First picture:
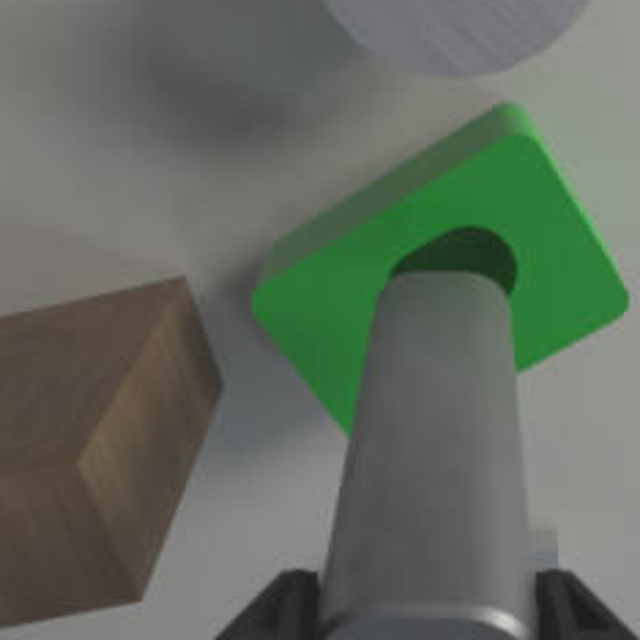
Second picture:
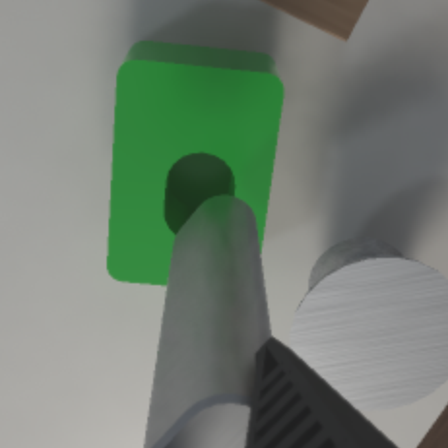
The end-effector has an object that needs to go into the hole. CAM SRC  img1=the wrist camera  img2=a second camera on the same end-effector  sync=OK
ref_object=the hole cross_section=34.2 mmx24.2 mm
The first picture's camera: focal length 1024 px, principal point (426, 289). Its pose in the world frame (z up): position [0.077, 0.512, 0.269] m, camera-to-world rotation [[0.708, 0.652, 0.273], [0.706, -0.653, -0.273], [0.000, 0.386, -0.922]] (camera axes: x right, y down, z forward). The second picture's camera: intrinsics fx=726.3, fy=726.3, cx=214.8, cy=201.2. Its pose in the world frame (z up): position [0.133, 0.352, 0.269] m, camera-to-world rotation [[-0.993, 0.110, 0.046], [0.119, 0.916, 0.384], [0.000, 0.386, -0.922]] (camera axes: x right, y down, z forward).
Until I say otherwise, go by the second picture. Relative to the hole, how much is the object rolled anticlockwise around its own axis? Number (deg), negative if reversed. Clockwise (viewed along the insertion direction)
-32

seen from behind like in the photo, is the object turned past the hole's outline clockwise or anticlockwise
clockwise

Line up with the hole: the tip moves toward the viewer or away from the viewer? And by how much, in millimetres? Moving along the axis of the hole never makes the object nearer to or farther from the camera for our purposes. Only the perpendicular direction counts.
Toward, 0.6 mm

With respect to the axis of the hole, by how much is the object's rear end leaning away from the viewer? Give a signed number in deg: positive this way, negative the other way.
-3

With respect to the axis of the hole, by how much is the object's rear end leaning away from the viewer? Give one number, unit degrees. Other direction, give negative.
-3

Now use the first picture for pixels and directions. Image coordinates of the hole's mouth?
(451, 282)

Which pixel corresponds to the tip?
(441, 311)

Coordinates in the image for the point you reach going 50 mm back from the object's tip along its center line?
(435, 434)

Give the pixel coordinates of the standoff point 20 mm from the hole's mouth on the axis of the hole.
(453, 315)

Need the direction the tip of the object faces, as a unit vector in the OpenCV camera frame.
[0.03, -0.42, 0.91]

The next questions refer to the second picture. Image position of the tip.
(214, 235)

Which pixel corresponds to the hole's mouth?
(199, 198)

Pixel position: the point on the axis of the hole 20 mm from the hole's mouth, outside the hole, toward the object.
(197, 222)

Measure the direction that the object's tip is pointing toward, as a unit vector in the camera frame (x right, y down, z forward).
[0.00, -0.34, 0.94]

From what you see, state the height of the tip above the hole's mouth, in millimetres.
28.3 mm

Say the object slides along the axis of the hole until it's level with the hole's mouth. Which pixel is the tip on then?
(214, 200)

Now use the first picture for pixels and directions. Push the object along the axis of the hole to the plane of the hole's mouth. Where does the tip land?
(440, 264)

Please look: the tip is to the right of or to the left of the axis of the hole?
Left

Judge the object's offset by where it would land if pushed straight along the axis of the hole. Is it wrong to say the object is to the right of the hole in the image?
Yes
